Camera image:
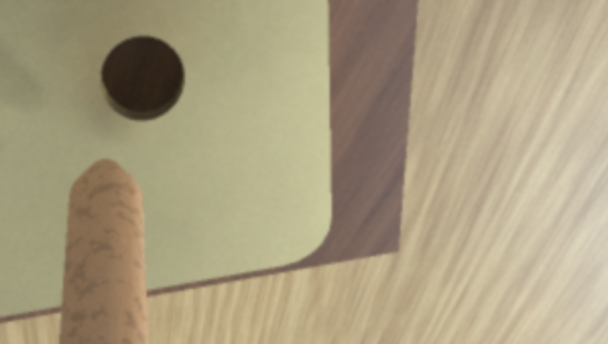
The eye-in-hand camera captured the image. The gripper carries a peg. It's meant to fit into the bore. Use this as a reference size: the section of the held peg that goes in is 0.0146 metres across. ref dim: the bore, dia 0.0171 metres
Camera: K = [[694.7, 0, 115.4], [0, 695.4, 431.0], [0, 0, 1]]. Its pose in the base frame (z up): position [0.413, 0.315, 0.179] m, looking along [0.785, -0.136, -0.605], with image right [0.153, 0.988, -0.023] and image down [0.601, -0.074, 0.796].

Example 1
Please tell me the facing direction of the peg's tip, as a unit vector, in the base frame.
[0.00, -0.02, -1.00]
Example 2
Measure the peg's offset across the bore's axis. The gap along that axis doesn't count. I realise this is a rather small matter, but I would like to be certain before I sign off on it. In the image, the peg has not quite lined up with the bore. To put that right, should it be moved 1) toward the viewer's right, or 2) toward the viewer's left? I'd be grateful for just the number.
1
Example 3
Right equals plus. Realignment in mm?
6.9 mm
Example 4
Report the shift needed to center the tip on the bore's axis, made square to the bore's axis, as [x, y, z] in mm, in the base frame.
[-12.5, 9.2, 0.0]
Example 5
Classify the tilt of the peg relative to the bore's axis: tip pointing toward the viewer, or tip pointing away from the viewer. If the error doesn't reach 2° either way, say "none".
none
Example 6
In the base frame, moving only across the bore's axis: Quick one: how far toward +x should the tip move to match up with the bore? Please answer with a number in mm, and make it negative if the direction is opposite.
-12.5
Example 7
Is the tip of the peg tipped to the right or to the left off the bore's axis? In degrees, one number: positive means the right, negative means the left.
-1.3
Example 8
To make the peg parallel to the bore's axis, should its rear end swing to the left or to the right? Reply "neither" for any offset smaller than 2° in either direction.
neither
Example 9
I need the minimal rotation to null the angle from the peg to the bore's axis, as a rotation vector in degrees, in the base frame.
[1, 0, 0]
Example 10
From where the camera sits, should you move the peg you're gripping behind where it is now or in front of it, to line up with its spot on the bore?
In front
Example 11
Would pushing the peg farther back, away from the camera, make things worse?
Yes
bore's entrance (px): x=142, y=80
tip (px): x=106, y=175
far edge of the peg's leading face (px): x=105, y=190
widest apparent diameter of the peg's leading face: 35 px
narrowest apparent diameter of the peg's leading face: 32 px
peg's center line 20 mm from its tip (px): x=105, y=235
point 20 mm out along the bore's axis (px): x=142, y=133
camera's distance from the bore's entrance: 15.7 cm
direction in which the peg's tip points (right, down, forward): [0.00, -0.79, 0.61]
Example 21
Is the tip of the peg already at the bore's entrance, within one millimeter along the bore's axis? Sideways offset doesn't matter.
no
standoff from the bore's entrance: 11.9 mm
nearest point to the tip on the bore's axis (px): x=142, y=111
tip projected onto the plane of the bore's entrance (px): x=107, y=143
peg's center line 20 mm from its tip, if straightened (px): x=102, y=235
